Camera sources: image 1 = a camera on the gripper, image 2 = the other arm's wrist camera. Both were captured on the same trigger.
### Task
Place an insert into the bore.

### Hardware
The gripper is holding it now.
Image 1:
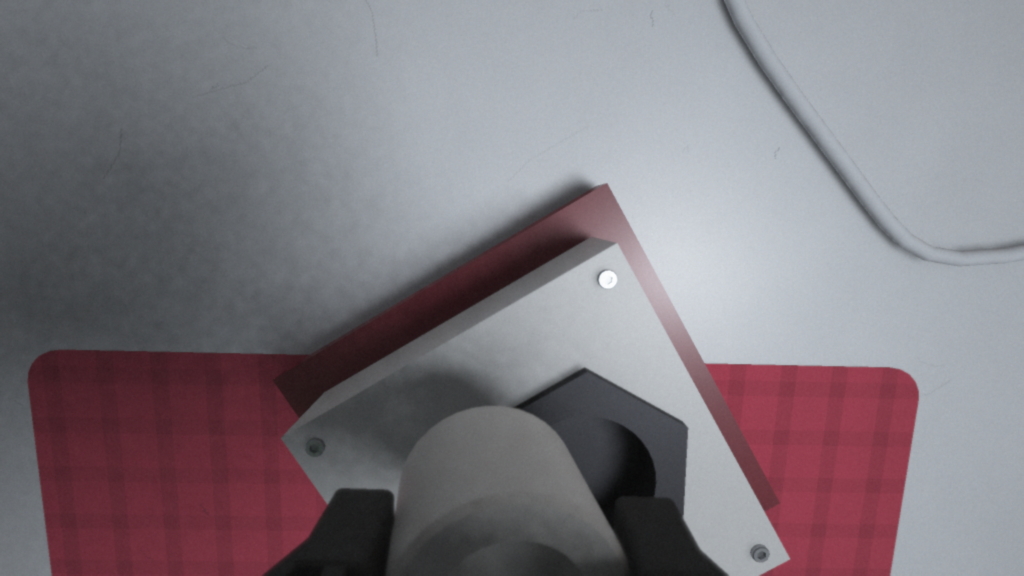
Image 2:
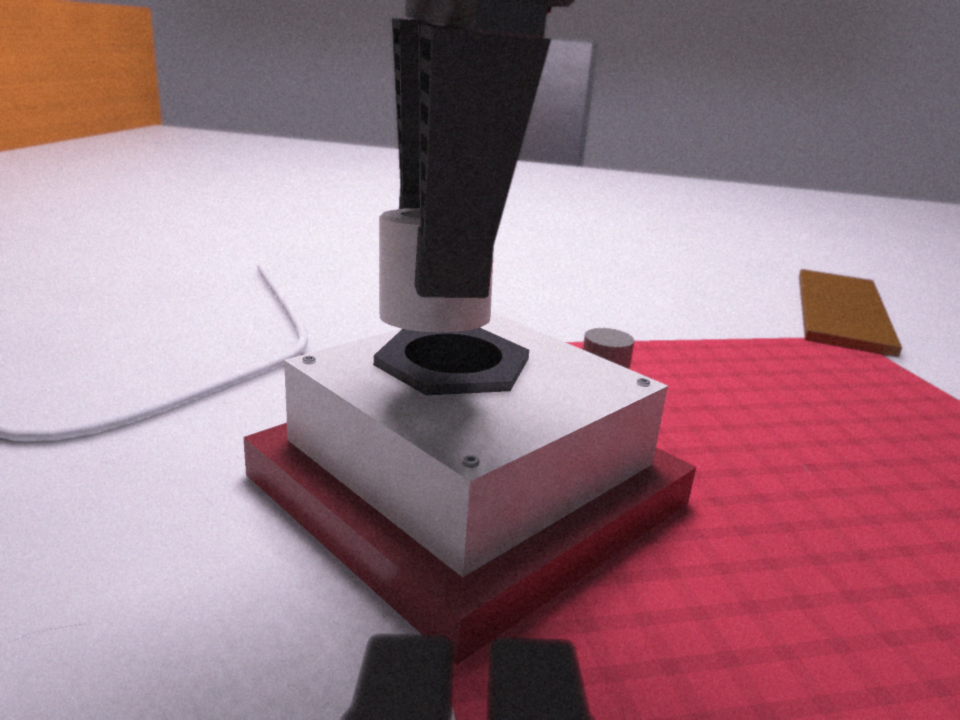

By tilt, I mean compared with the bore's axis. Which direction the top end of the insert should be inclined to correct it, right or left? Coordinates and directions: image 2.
It should be inclined to the right.

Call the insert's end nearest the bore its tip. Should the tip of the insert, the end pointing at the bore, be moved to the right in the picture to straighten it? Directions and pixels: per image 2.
No

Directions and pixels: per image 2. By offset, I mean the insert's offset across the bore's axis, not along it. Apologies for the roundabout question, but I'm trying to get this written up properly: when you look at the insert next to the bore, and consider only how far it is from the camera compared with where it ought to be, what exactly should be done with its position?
Move it farther from the camera

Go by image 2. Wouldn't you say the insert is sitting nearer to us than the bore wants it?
Yes

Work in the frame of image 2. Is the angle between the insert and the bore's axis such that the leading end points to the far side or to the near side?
near side

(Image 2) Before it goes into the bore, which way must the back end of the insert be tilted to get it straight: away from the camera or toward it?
The back end must be tilted 6.3° toward the camera.
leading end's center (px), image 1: (488,490)
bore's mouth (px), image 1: (585,484)
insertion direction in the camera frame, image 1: [-0.02, -0.16, 0.99]
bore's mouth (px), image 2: (453,352)
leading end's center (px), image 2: (435,316)
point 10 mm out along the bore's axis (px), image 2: (455,323)
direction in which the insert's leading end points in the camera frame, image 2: [-0.04, 0.95, 0.30]
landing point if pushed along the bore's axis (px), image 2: (432,382)
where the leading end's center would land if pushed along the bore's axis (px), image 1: (490,438)
